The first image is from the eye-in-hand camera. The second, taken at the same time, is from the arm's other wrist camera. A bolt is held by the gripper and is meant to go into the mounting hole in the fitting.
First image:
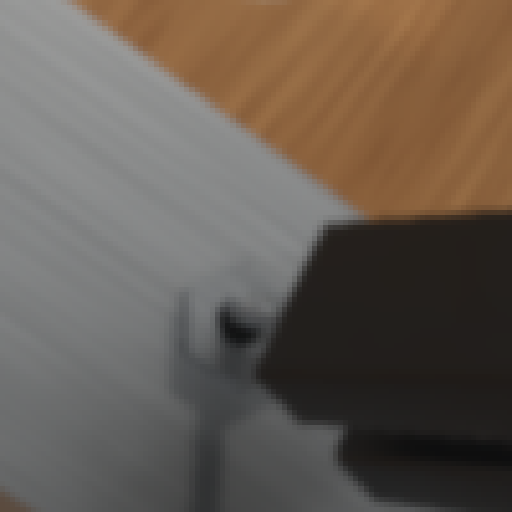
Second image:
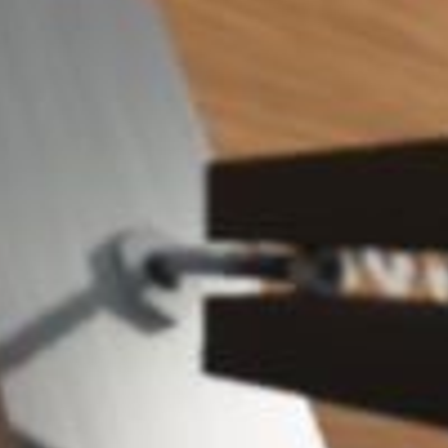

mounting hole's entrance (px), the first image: (242, 323)
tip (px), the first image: (243, 306)
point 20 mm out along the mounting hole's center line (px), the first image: (337, 250)
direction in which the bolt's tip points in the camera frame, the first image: [-0.67, -0.18, 0.72]
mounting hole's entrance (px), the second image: (163, 270)
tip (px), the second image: (173, 259)
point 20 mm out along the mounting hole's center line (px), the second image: (303, 175)
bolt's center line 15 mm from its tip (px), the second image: (263, 266)
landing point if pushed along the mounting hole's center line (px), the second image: (167, 263)
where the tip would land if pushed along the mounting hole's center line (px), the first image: (239, 309)
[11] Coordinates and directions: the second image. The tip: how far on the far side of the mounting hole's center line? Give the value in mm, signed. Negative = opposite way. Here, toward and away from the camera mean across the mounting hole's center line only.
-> +1.3
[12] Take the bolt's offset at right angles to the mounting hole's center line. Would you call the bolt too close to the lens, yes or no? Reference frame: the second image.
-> No
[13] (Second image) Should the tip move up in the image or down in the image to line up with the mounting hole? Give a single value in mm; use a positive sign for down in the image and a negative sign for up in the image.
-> +0.4
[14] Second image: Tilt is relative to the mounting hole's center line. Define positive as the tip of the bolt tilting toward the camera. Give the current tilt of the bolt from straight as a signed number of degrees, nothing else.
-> -26.3
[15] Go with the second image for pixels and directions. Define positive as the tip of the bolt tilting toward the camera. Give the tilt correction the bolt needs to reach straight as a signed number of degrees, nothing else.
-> 26.3
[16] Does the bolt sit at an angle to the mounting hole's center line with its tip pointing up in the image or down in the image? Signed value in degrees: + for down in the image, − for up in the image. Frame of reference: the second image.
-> -21.1
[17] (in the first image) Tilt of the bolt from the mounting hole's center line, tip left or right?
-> left
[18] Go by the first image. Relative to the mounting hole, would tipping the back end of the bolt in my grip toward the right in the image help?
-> No
